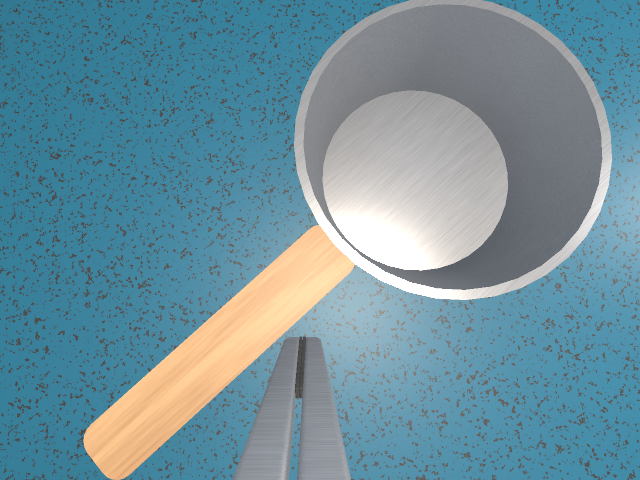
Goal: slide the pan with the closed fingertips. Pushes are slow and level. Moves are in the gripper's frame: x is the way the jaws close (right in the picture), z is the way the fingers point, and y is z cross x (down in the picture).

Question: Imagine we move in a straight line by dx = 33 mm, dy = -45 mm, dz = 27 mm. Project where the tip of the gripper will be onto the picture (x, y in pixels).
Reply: [368, 231]

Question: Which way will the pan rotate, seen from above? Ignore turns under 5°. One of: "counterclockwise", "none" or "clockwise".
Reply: none
